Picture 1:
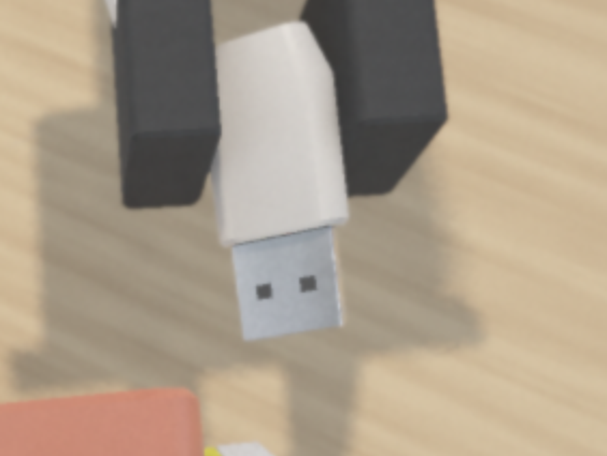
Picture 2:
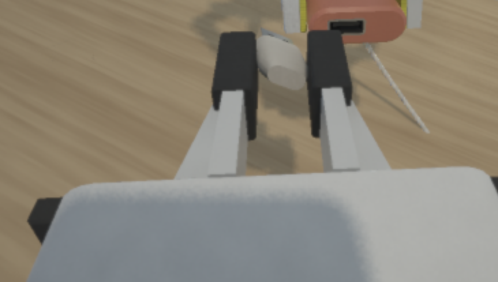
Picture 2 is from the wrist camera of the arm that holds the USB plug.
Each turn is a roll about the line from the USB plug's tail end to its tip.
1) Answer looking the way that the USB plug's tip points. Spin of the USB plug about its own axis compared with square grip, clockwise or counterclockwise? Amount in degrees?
Clockwise, 25°

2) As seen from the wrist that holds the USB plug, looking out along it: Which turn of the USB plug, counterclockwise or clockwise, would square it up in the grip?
Counterclockwise

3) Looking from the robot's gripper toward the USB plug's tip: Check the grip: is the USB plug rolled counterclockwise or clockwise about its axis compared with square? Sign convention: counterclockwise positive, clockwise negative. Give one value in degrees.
-25

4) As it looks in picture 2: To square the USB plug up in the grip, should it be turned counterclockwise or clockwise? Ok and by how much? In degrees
Counterclockwise, 25°
